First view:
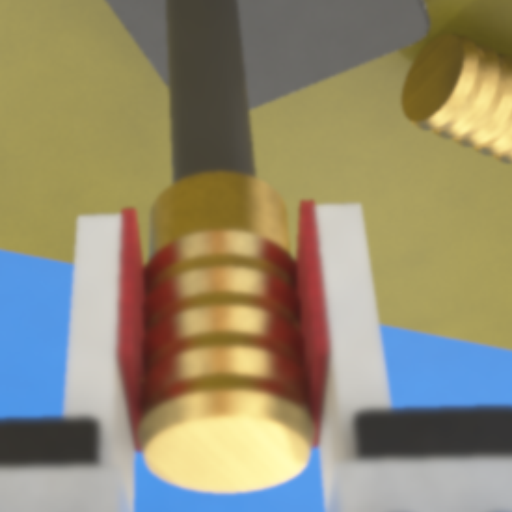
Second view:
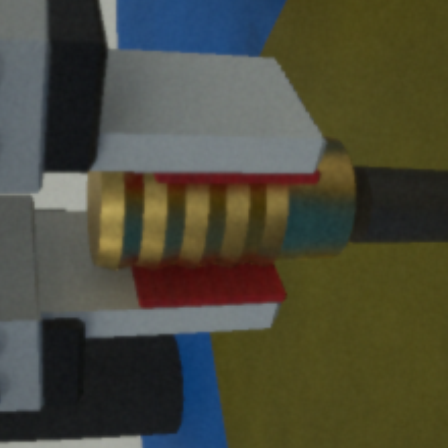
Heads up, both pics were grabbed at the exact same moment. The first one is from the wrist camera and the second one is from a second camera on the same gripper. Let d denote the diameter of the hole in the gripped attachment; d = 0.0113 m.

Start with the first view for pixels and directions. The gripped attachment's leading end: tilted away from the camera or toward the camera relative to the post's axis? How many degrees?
0°
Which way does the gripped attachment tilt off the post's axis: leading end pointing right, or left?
Right
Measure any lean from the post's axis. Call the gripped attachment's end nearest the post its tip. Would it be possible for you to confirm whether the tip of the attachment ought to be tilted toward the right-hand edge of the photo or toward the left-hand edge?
It ought to be tilted toward the left-hand edge.
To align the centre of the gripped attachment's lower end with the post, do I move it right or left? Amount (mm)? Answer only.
Left, 0.1 mm
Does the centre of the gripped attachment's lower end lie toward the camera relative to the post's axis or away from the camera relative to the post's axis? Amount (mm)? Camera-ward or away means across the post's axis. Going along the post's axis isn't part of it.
Toward, 1.4 mm
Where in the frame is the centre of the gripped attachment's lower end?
(217, 217)
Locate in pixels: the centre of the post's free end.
(216, 206)
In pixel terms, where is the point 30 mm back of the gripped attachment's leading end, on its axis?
(225, 440)
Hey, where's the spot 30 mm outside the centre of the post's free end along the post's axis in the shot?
(231, 421)
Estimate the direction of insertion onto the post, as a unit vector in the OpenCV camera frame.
[0.00, -0.81, 0.59]
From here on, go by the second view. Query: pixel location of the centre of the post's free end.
(354, 204)
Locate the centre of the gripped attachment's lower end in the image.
(330, 197)
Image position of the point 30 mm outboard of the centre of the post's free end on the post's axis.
(134, 200)
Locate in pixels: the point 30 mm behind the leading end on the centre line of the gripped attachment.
(108, 197)
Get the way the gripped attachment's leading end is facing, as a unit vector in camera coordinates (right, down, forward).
[0.91, 0.00, 0.41]
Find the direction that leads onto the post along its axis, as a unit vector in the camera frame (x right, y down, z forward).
[0.91, 0.02, 0.42]
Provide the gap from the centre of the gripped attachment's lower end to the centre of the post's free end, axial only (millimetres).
3.0 mm
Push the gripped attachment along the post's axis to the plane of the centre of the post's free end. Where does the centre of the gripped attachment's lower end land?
(350, 197)
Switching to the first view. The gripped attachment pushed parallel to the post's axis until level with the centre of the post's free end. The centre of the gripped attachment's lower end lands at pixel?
(216, 198)
